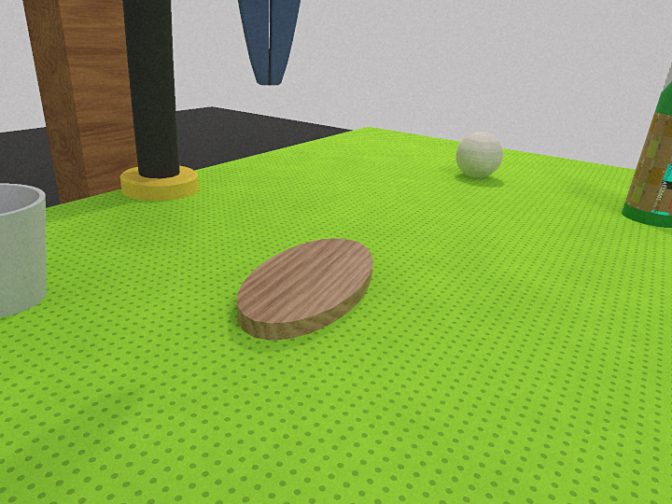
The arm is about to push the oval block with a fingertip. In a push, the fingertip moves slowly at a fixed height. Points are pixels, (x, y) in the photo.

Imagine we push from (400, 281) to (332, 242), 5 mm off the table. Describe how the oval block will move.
It slides, and turns counterclockwise by about 20° (seen from above).
